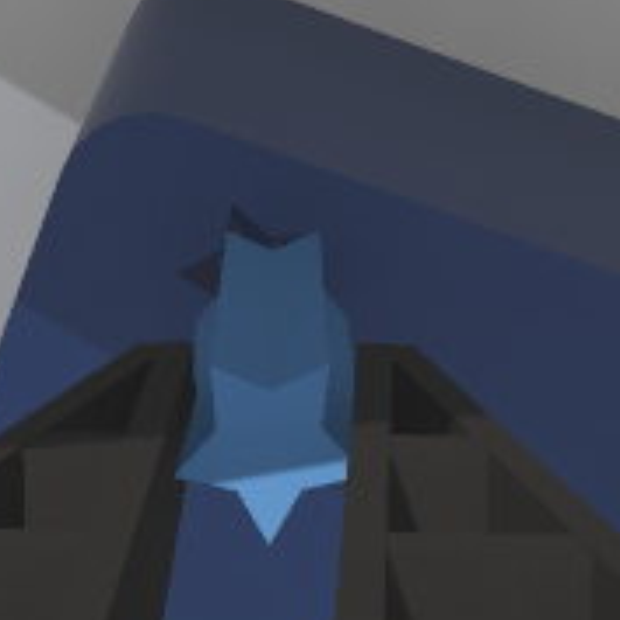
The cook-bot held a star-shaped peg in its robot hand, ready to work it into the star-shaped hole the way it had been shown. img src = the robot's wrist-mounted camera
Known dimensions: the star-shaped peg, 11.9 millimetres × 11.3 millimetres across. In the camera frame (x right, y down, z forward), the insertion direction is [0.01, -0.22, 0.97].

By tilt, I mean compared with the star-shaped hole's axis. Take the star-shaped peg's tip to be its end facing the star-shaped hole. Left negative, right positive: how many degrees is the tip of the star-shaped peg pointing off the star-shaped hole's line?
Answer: -1.7°
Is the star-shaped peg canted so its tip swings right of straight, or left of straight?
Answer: Left
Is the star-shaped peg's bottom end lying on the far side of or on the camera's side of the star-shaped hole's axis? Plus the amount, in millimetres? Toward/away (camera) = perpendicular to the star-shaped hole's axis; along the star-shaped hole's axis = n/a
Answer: far side, 0.3 mm
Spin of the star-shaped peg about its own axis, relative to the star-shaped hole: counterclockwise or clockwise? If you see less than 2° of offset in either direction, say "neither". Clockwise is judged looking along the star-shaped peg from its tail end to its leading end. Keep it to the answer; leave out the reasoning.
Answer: counterclockwise
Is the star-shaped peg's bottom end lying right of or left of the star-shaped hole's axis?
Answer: right
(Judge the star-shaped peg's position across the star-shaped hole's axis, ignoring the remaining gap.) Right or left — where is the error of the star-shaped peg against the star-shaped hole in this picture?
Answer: Right
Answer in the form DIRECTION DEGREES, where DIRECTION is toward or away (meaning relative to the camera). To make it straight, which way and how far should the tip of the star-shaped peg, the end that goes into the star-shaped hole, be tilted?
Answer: toward 9.8
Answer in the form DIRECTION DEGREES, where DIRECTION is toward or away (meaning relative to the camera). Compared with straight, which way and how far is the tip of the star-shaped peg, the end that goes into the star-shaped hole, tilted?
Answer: away 9.8
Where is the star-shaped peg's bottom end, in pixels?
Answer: (272, 293)
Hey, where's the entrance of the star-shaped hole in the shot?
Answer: (255, 276)
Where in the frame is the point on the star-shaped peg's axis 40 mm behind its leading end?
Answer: (269, 425)
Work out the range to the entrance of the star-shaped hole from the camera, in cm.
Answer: 20.5 cm
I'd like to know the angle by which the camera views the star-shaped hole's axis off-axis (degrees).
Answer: 21.4°
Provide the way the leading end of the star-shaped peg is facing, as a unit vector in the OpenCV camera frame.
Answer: [-0.05, -0.06, 1.00]
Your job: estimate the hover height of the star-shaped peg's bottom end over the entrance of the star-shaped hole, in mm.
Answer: 2.1 mm
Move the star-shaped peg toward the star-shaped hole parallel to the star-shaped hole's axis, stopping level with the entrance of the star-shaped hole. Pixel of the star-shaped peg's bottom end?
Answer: (274, 283)
